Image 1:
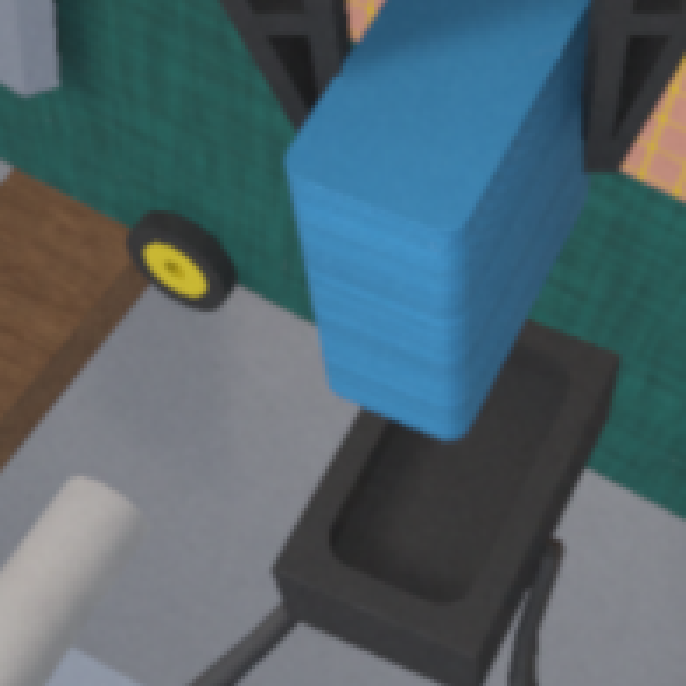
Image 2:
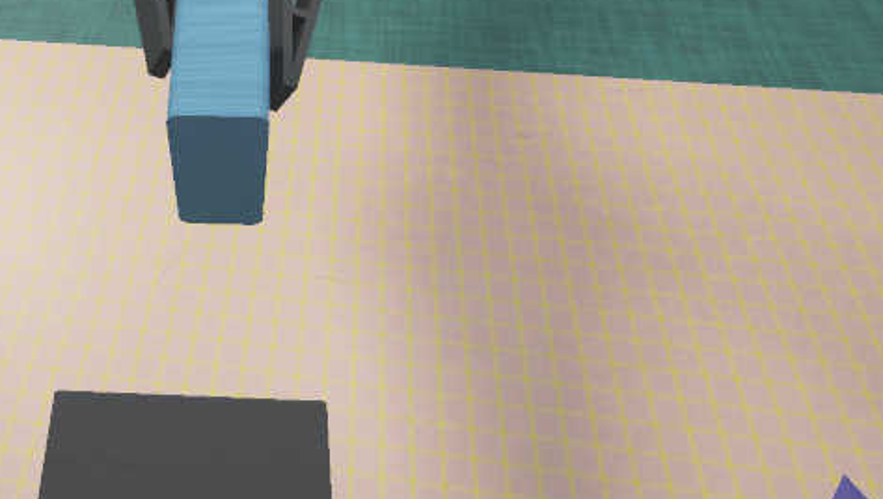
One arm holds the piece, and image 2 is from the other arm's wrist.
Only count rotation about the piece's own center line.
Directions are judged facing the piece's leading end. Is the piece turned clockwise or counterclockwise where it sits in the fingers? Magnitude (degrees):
25 deg counterclockwise

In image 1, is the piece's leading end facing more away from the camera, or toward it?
away

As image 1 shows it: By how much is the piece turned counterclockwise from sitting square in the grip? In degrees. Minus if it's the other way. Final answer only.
-25

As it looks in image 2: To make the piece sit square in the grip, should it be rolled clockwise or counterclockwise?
clockwise

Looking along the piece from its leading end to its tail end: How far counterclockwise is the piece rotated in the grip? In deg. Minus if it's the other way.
25
